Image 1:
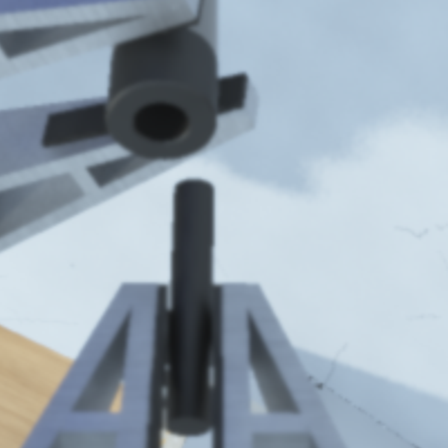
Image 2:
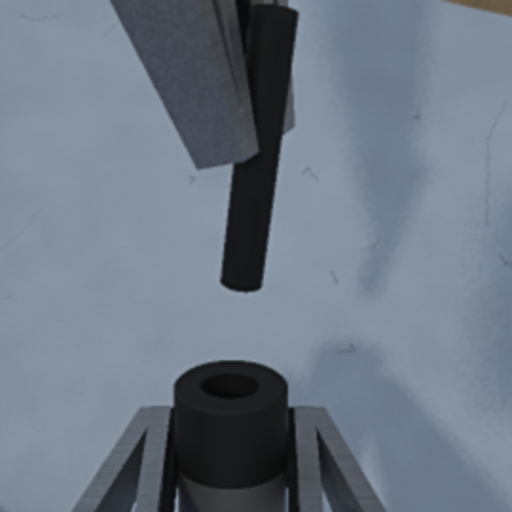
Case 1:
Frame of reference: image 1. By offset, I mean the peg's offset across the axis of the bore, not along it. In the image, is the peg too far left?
No

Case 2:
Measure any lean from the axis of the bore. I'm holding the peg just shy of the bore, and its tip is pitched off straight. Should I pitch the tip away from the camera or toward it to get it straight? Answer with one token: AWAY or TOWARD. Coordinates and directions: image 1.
AWAY

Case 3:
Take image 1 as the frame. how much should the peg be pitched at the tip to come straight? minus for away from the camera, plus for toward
-8°

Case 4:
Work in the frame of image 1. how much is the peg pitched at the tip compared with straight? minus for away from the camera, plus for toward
+8°
